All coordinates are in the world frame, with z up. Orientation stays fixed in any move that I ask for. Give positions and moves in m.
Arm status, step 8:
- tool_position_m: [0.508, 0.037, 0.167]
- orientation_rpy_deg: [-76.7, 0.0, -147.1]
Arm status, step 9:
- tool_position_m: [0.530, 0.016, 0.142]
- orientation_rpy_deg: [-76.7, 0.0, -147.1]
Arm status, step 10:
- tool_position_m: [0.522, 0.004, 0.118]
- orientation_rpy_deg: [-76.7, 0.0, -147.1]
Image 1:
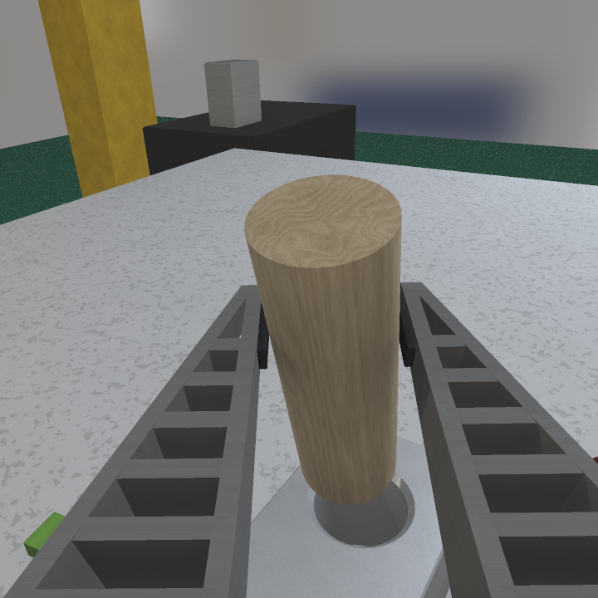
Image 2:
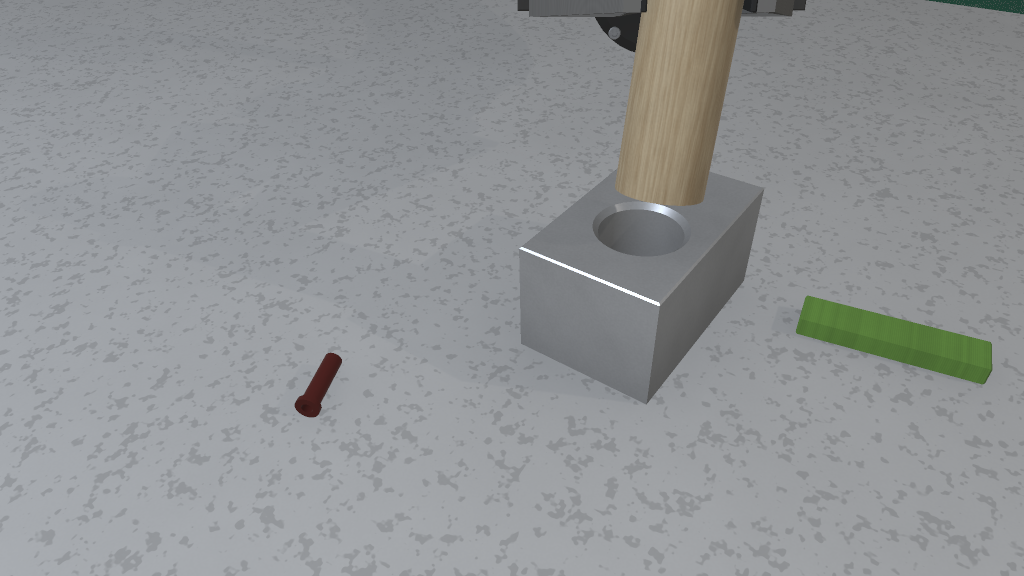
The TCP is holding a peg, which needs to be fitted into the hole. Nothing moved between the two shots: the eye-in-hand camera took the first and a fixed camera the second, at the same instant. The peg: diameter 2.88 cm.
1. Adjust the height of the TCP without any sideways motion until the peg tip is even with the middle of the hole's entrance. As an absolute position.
[0.522, 0.004, 0.102]

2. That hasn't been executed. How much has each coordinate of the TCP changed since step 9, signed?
[-0.008, -0.012, -0.024]
